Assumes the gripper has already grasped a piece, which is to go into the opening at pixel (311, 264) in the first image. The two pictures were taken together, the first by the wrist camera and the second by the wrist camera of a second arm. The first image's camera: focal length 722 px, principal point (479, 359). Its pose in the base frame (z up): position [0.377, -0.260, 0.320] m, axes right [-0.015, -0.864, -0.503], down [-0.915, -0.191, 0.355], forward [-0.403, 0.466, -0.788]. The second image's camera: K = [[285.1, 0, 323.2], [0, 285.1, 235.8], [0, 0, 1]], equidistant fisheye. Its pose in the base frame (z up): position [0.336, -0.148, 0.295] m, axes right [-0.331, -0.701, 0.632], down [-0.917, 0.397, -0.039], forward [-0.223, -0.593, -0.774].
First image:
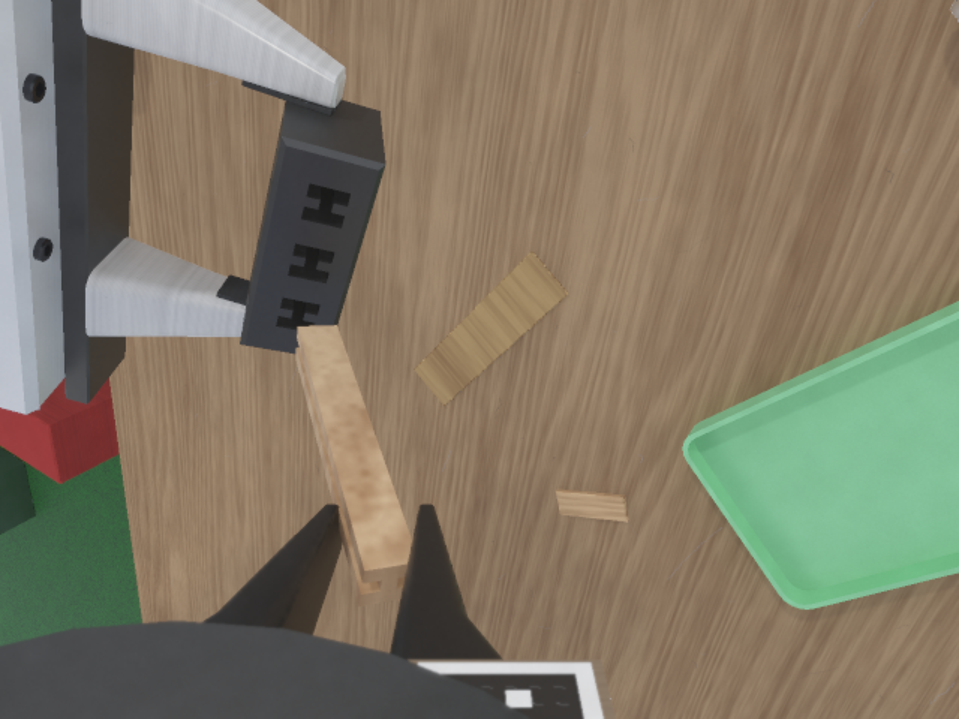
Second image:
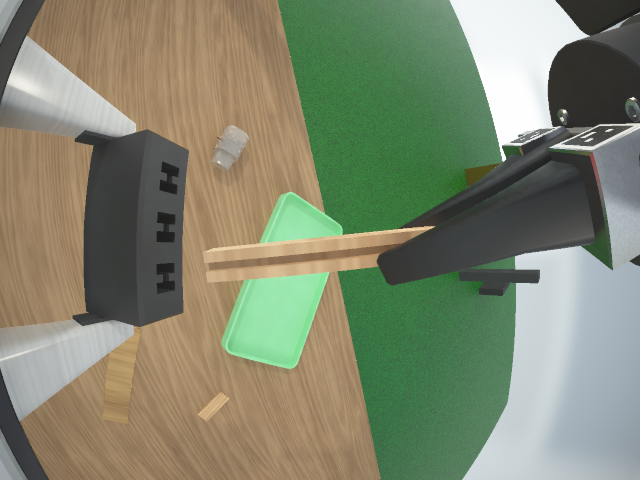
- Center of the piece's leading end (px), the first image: (316, 342)
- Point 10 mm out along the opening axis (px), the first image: (309, 293)
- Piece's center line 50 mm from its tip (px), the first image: (375, 538)
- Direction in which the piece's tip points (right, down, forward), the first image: [-0.34, -0.58, 0.74]
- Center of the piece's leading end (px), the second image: (210, 264)
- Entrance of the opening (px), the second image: (166, 227)
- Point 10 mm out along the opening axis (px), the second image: (195, 227)
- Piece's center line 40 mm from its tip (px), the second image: (368, 249)
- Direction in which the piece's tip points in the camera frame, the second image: [-0.99, 0.10, -0.02]
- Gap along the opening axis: 12.5 mm
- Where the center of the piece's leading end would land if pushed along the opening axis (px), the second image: (173, 262)
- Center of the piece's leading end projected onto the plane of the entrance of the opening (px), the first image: (317, 303)
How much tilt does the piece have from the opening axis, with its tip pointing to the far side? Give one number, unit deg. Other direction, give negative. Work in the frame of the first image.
5.0
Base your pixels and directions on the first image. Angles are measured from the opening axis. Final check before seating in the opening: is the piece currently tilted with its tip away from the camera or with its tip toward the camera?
It is tilted with its tip 5.0° away from the camera.
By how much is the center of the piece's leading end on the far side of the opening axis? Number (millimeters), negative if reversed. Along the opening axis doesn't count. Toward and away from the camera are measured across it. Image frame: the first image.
9.7
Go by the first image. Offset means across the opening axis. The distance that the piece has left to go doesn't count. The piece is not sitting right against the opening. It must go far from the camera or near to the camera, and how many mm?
Near to the camera, by 9.7 mm.
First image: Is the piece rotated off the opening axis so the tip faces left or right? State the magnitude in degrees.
Left, 10.7°
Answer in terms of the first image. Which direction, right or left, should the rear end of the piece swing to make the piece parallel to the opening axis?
Left
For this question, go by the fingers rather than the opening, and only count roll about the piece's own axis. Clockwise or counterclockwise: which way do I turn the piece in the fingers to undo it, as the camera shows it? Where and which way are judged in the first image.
counterclockwise
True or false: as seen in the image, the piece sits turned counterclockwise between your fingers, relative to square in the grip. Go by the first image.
False
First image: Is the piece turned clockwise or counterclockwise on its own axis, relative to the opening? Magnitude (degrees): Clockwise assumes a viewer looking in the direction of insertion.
Counterclockwise, 8.2°
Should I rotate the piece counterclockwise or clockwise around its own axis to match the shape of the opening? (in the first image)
Clockwise
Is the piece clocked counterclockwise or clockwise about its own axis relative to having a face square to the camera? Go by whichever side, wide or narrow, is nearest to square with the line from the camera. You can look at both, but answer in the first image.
Clockwise
